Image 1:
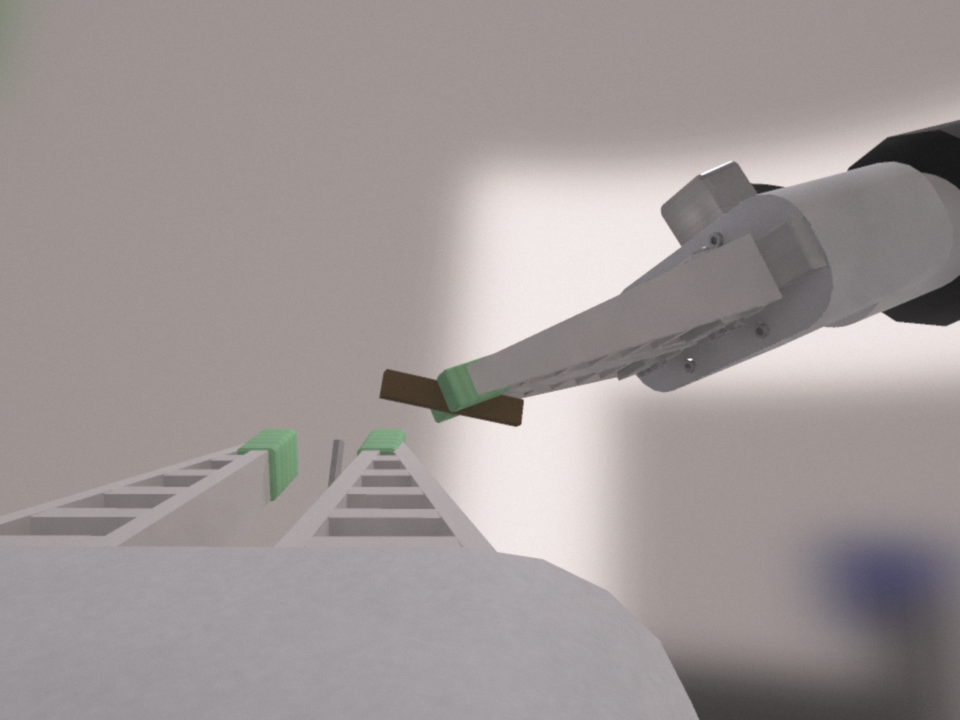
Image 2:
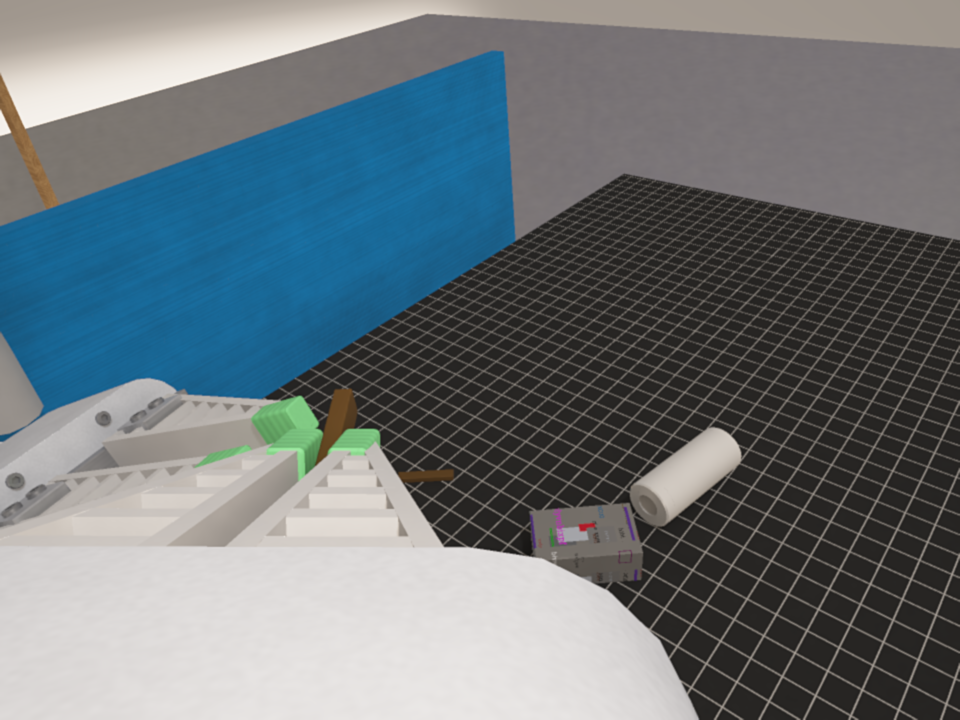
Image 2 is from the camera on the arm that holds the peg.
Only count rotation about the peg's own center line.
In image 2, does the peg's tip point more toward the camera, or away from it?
away
